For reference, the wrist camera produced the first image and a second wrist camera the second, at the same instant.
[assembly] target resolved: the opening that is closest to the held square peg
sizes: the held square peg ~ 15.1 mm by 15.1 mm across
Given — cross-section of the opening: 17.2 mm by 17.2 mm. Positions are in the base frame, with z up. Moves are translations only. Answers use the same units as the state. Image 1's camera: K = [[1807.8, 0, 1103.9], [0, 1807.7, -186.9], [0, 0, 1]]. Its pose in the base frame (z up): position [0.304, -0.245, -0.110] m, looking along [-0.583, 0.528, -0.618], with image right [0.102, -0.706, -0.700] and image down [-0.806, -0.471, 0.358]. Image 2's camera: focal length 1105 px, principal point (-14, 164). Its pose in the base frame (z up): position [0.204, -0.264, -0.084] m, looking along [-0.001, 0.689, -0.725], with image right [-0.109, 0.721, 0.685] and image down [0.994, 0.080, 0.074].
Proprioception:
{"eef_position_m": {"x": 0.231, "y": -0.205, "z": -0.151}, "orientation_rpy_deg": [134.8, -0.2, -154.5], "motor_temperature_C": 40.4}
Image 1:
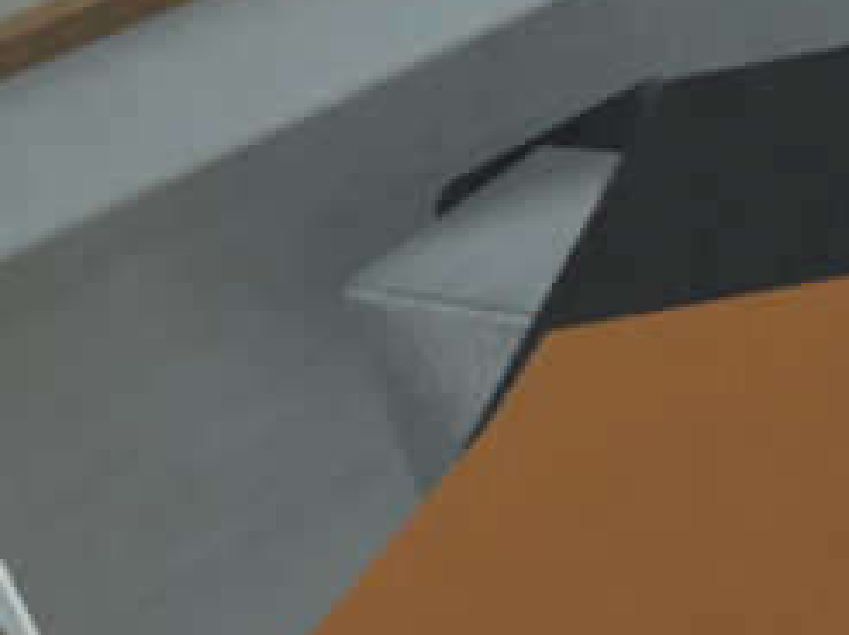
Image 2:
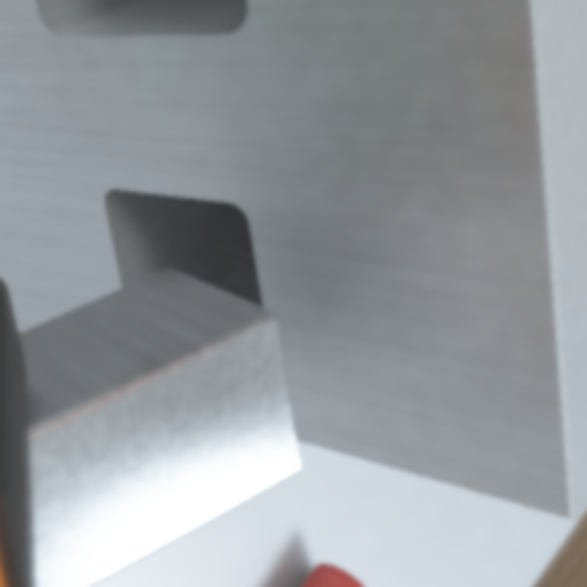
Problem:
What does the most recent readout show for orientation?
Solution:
[134.8, -0.2, -154.5]
